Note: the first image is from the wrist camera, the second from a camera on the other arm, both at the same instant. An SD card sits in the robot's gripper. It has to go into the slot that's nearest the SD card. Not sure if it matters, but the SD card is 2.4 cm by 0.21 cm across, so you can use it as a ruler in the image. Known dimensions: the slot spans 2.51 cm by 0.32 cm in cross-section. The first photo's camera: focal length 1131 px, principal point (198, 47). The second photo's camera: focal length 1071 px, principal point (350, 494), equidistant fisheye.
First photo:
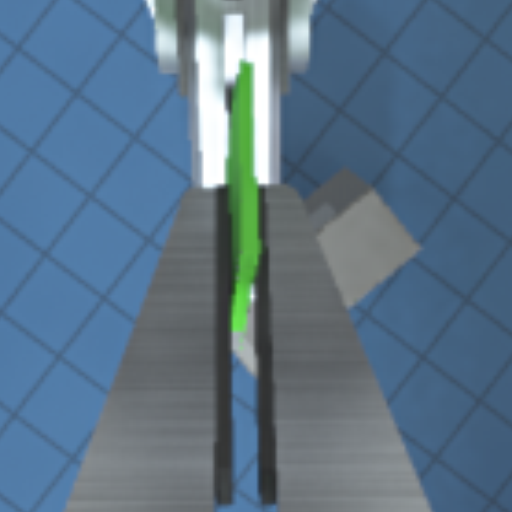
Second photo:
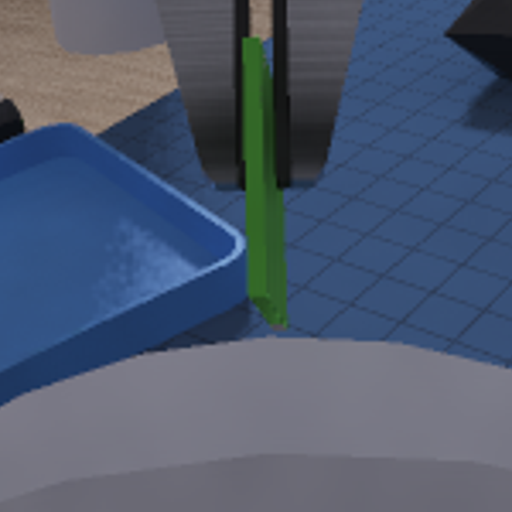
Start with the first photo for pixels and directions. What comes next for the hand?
Tilt the SD card's rear end 15 degrees closer to the camera, pivoting on its leading end. Turn it 6 degrees counterclockwise, as seen from its rear end. Move the SD card 2.4 mm farther from the camera. Then push it straight in.
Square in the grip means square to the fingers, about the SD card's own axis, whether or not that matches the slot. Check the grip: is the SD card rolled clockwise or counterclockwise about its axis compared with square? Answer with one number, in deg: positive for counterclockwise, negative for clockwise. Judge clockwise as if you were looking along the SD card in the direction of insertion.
-6
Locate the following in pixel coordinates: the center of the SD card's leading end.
(238, 113)
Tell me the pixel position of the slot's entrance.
(234, 82)
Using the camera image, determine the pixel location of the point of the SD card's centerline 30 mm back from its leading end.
(241, 291)
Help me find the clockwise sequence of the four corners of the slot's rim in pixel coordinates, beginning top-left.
(222, 14), (244, 13), (246, 146), (226, 147)
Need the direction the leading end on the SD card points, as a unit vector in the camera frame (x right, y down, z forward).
[0.01, -0.73, 0.68]
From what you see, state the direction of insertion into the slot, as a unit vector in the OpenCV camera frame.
[0.01, -0.52, 0.85]
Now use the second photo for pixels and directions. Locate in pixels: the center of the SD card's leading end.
(269, 315)
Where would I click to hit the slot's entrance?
(276, 407)
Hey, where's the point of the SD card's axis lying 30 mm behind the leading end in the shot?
(263, 88)
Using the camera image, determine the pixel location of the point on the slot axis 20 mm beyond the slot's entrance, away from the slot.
(270, 249)
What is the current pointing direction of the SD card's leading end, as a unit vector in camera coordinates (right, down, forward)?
[0.04, 1.00, -0.01]
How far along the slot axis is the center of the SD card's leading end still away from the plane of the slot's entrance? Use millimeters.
12.0 mm
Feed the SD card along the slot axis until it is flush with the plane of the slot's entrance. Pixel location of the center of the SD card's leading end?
(274, 411)
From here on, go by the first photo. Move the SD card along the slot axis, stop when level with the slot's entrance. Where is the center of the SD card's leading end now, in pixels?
(236, 70)
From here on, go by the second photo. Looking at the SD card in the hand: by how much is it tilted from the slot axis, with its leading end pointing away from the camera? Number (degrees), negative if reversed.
-15
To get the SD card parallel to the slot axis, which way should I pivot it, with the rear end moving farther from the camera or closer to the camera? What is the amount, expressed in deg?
Closer, 15 degrees
